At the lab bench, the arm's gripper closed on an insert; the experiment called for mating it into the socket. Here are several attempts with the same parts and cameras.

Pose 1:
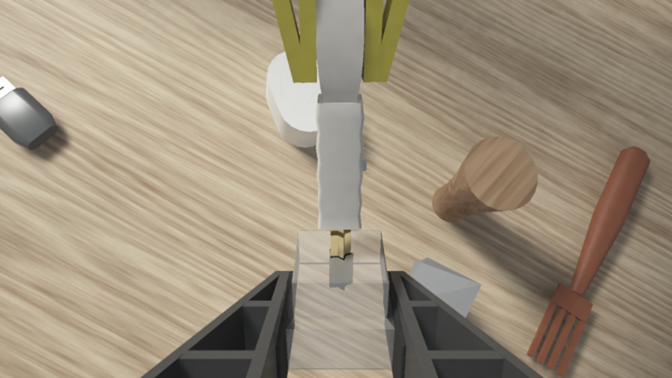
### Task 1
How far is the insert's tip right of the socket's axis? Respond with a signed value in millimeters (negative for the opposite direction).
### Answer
0
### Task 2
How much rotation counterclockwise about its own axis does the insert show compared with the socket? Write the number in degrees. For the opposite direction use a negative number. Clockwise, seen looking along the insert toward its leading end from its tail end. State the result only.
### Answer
0
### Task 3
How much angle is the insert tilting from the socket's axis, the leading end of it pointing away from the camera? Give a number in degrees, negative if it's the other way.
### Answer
0
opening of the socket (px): (340, 253)
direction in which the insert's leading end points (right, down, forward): [0.00, 0.88, 0.47]

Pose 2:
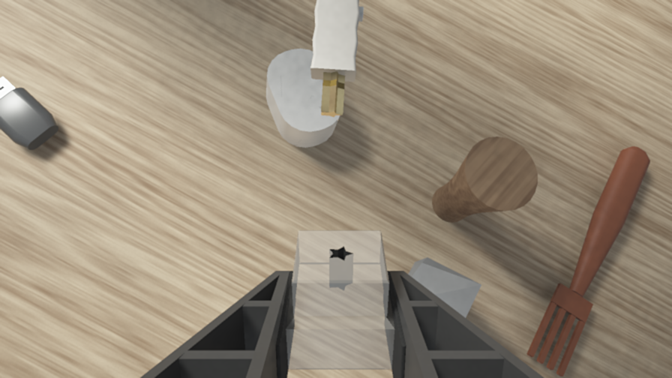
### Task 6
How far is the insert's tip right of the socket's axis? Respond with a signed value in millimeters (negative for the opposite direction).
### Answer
-2
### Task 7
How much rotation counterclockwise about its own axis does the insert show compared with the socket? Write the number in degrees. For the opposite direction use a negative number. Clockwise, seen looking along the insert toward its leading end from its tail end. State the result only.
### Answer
0
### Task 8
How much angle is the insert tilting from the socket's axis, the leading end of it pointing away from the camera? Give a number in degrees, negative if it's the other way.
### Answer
-34
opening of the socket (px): (340, 253)
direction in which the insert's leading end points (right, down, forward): [-0.06, 0.99, -0.11]

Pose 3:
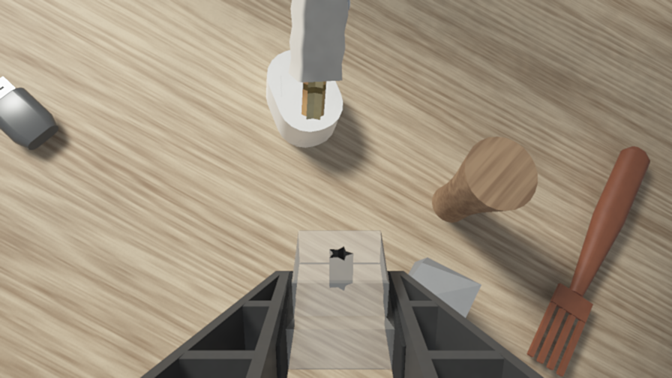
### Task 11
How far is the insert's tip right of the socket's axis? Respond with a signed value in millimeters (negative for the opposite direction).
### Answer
-5
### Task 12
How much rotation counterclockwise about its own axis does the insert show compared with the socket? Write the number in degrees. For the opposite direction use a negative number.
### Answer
23
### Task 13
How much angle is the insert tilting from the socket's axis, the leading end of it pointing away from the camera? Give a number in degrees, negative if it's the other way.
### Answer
1
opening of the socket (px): (340, 253)
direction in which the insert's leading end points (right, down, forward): [-0.08, 0.87, 0.48]
